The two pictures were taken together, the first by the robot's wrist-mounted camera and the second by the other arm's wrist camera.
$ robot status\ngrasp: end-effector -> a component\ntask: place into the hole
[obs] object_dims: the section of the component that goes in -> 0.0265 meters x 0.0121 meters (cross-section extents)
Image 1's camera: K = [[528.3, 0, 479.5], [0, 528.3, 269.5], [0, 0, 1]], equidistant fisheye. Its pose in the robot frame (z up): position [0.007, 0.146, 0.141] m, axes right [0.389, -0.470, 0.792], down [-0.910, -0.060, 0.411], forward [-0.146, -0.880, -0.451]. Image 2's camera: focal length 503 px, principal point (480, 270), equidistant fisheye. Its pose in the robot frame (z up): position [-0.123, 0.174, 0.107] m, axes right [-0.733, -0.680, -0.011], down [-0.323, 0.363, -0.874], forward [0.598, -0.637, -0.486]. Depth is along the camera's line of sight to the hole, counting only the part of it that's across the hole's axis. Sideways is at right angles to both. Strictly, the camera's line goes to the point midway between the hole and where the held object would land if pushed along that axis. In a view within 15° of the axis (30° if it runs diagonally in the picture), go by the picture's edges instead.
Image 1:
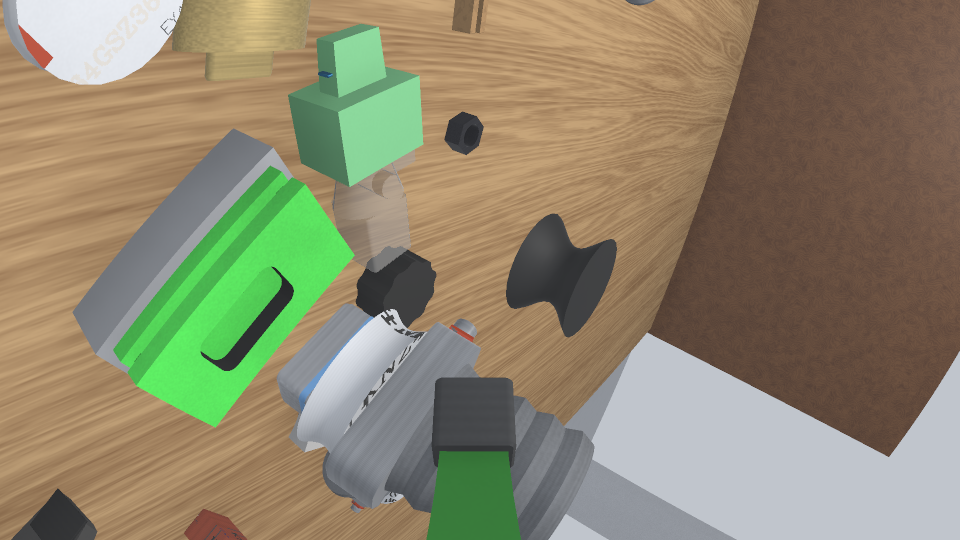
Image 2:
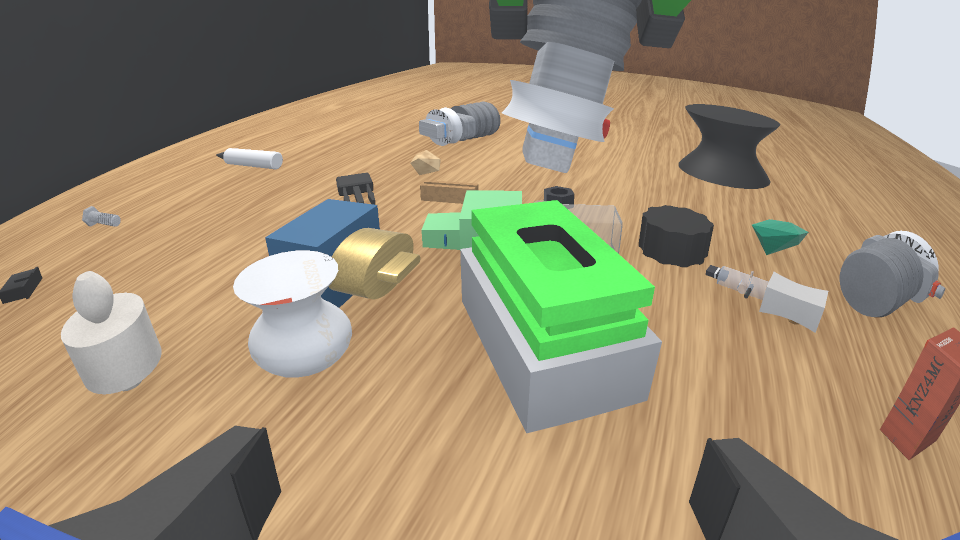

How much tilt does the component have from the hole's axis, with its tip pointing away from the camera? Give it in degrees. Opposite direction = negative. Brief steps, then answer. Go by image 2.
If it were straight, the component would be seen about 73° from end-on
It's seen about 83° from end-on
Its back end leans 83 - 73 = 10° farther from the camera, so its tip points closer to the camera
So: -10
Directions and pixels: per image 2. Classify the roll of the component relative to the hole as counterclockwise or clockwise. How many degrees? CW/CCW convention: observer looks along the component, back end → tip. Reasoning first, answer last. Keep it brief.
Across its tip, its midline runs from (524, 156) to (562, 166)
Matched to the hole, that would run from (525, 157) to (560, 165)
So it's rolled about 19° clockwise
So: 19° clockwise
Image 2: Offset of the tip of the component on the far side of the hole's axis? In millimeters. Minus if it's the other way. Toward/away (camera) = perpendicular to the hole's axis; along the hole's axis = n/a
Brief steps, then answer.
Image 2: tip at (543, 161), hole at (554, 245)
Image 1: tip at (314, 349), hole at (248, 320)
Let g be the gap along the axis, d the offset away from image 2's camera, and s the offset to the right in image 2
s ≈ -4.5 mm
In image 2 it looks 24.2 mm out along the axis: 0.9 g + 0.44 d + 0.01 s = 24.2
In image 1 it looks -5.0 mm across the axis (down is positive): -0.92 d + 0.39 s = -5.0
Solving: g = 25.2 mm, d = 3.5 mm
So: 3.5
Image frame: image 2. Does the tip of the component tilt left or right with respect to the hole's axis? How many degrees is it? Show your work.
Tip at (543, 161)
30 mm back along its center line: (570, 62)
If it were straight, that would be at (546, 58)
The difference has a component of 24.5 px right
At about 3.6 px/mm, that's 24.5 / 3.6 = 6.8 mm
Its back end leans asin(6.8 / 30) = 13° that way, so its tip points left
So: 13° left
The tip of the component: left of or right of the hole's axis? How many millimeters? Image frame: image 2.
4.5 mm left
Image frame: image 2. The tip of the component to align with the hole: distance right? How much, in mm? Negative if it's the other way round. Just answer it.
4.5
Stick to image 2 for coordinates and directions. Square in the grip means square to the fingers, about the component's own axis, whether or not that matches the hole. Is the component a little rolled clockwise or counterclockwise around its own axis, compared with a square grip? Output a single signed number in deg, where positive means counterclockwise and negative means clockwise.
2
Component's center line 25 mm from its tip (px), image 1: (402, 409)
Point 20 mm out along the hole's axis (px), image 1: (292, 359)
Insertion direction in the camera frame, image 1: [-0.79, -0.41, 0.45]
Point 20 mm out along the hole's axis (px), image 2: (557, 183)
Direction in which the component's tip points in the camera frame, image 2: [-0.24, 0.91, 0.35]
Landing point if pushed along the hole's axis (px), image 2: (540, 239)
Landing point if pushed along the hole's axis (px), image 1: (255, 300)
